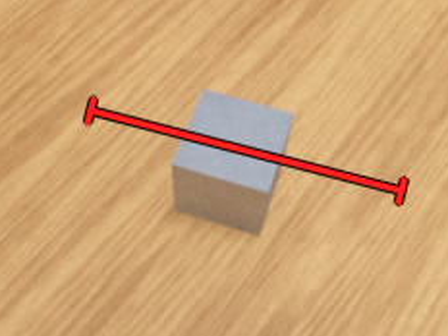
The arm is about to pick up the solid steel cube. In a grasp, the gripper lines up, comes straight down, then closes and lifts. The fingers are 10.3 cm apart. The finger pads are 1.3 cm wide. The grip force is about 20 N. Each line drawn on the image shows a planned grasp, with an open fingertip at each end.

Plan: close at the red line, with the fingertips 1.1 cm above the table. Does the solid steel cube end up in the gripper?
Yes
